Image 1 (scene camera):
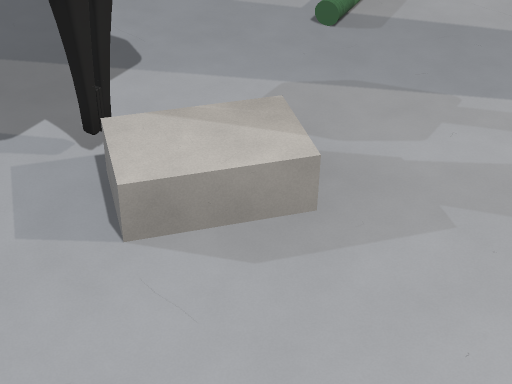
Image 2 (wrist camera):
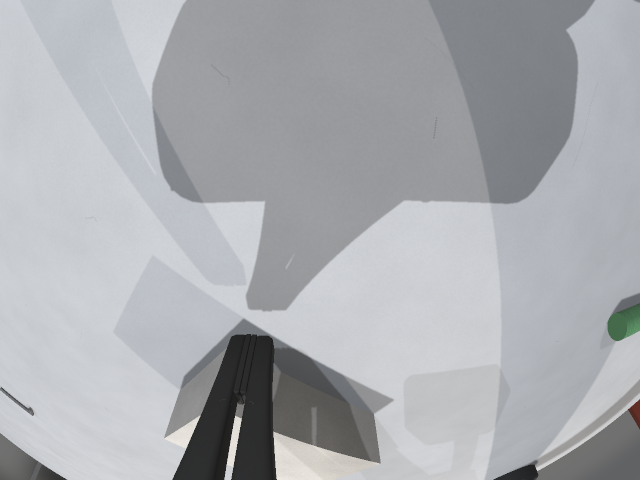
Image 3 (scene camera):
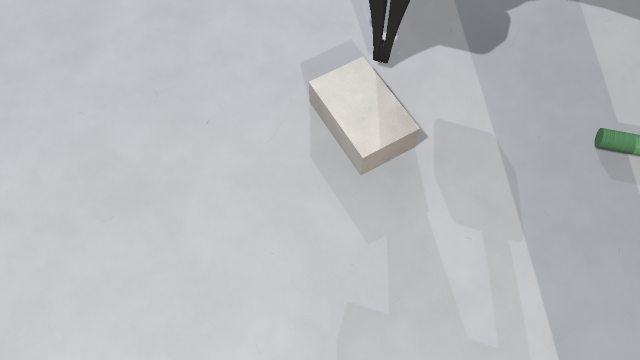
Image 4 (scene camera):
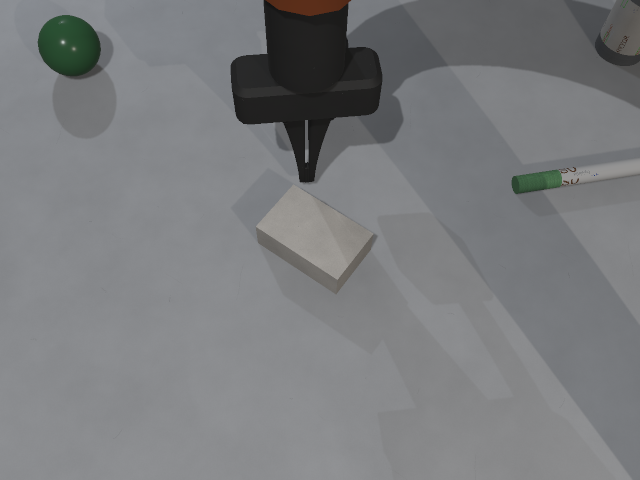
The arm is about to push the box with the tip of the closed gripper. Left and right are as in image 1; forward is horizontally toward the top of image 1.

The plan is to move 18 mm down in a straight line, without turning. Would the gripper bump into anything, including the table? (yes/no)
yes
